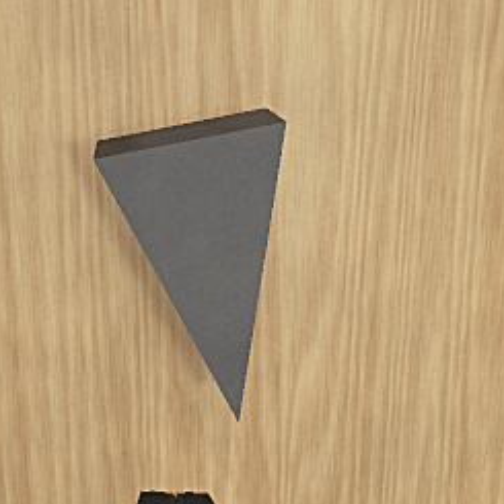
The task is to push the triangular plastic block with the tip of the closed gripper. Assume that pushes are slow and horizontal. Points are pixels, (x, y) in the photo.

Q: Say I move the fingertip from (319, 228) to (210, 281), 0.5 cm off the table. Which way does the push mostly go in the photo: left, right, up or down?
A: left

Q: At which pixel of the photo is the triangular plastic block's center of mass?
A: (201, 226)

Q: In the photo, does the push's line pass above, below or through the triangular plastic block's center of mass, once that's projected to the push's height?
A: Below it

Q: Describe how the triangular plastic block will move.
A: It slides, and turns clockwise by about 30° (seen from above).
